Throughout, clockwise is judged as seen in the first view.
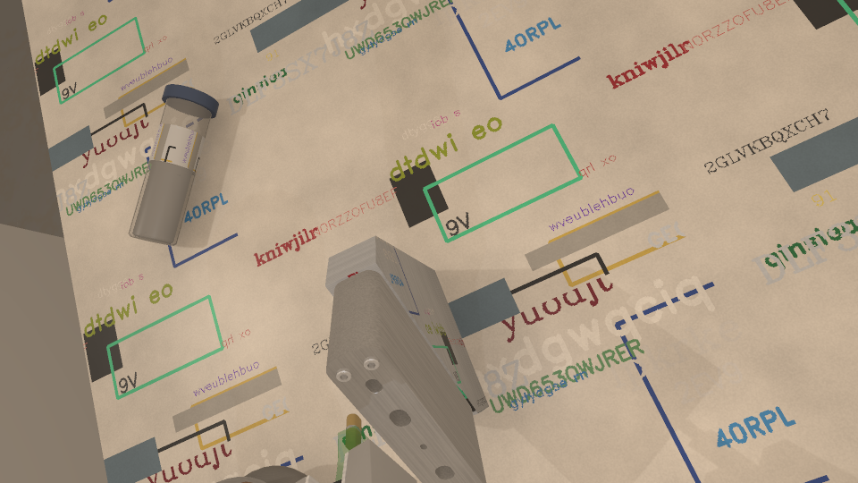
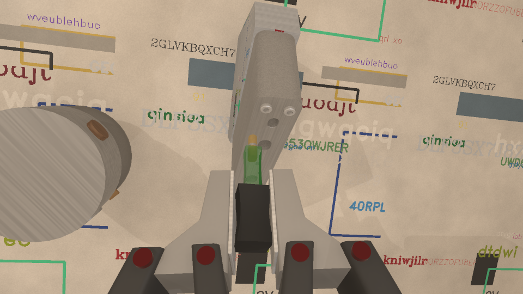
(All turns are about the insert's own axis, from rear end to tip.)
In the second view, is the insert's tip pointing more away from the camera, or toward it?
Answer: away
